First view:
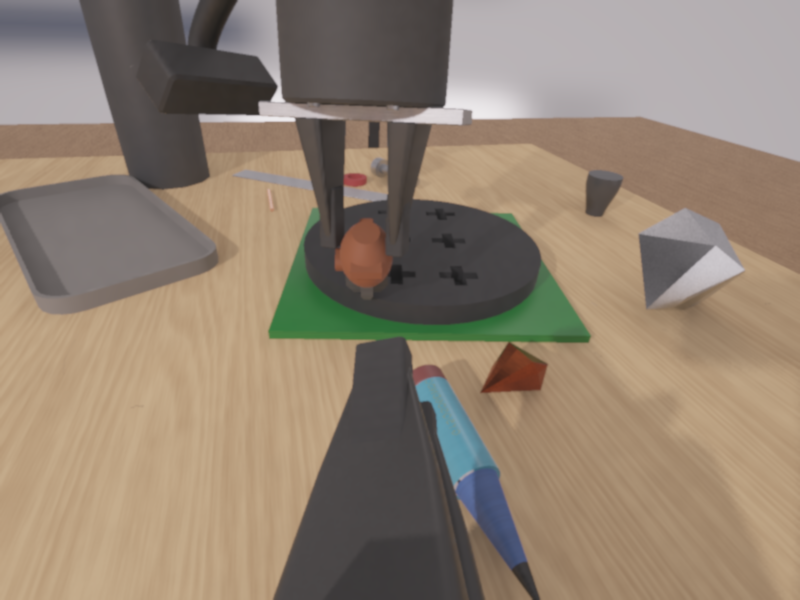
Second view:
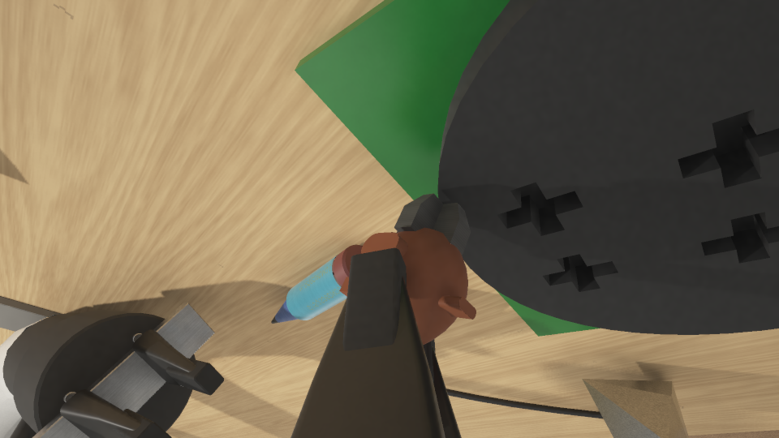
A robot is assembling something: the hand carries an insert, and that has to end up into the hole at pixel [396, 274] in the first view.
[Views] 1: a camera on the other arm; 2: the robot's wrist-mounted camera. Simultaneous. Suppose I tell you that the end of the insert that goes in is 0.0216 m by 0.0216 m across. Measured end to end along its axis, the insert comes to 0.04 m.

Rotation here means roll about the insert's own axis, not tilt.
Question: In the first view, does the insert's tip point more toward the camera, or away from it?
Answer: away

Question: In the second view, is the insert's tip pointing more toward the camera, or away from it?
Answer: away

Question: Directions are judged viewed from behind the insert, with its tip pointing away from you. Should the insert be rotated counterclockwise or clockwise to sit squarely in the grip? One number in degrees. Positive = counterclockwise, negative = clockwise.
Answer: -20

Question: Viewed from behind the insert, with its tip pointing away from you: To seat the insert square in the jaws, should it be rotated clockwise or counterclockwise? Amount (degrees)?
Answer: clockwise, 20 degrees
